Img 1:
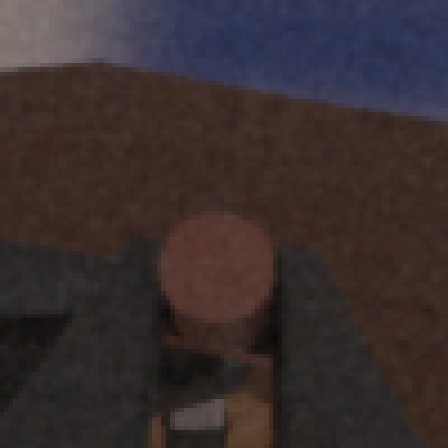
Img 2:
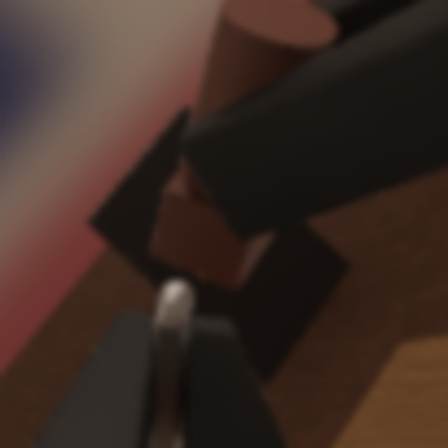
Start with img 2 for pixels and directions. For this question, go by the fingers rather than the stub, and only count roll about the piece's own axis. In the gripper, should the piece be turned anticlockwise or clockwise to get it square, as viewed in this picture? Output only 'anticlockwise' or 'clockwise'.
anticlockwise
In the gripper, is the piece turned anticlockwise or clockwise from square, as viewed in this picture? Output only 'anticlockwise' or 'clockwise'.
clockwise
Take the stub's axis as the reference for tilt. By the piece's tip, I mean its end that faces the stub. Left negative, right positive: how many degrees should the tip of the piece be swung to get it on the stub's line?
9°
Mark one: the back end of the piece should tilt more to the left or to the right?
left
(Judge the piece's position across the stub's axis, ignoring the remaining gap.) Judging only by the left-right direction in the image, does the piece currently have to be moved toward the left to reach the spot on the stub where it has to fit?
Yes
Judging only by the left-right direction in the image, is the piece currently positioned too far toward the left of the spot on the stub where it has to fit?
No
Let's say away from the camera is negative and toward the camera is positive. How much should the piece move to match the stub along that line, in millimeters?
+3.2 mm
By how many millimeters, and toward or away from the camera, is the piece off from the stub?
3.2 mm away from the camera.
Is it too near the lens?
No
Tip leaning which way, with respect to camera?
Away from the camera.
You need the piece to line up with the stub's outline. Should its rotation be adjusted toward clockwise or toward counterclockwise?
It should be adjusted toward counterclockwise.
